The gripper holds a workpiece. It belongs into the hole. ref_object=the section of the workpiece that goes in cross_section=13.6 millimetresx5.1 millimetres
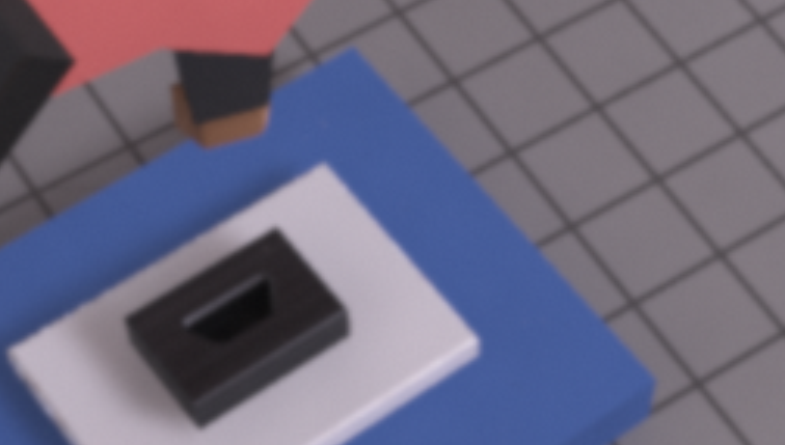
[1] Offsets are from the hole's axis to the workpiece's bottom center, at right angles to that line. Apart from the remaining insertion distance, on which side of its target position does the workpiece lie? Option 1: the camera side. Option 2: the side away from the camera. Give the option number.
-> 2
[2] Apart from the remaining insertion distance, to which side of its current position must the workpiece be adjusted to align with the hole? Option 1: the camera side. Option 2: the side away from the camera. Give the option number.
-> 1
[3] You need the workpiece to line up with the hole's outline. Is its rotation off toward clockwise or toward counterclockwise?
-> It's off toward clockwise.
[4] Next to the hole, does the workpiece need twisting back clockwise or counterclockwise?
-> counterclockwise
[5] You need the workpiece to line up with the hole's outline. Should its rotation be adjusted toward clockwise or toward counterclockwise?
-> It should be adjusted toward counterclockwise.
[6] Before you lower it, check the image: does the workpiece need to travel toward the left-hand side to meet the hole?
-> Yes
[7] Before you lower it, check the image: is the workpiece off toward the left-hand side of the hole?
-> No
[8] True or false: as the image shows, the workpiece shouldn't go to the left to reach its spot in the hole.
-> False
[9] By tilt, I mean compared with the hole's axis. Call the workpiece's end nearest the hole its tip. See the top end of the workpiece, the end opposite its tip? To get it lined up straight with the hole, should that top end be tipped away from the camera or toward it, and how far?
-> Away from the camera, 4 degrees.
